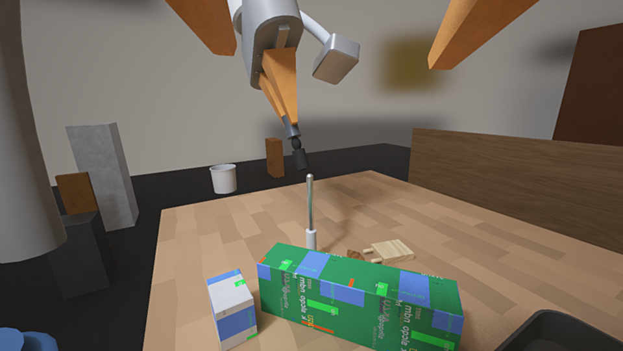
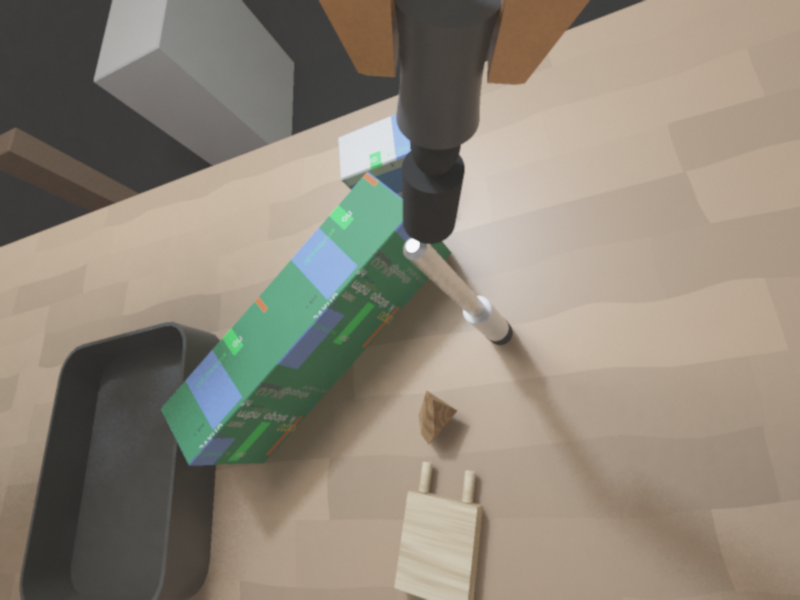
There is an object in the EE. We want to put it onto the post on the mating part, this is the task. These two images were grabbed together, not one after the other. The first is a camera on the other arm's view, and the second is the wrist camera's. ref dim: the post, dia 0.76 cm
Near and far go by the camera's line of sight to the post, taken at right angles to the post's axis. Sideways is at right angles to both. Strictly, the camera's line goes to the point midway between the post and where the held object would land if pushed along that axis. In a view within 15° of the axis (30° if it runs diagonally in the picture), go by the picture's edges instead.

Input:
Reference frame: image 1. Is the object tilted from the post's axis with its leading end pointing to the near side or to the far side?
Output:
Near side

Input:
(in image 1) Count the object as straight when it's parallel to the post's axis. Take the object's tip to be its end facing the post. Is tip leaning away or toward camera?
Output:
toward

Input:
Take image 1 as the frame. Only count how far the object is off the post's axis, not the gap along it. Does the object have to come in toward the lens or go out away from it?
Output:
in

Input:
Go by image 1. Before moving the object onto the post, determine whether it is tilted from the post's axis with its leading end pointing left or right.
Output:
Right

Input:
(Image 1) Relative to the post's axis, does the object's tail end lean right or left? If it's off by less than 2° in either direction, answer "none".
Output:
Left
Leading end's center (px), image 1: [303, 169]
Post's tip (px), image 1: [309, 174]
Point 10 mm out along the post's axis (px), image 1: [309, 165]
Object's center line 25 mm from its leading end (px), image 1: [297, 148]
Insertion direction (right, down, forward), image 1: [0.03, 0.96, 0.29]
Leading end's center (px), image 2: [429, 221]
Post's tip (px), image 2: [412, 245]
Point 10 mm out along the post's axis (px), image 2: [398, 231]
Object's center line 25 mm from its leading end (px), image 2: [434, 161]
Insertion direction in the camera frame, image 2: [0.40, 0.30, 0.86]
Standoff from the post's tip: 0.43 cm
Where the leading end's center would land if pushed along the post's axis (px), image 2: [434, 228]
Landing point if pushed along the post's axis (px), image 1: [303, 173]
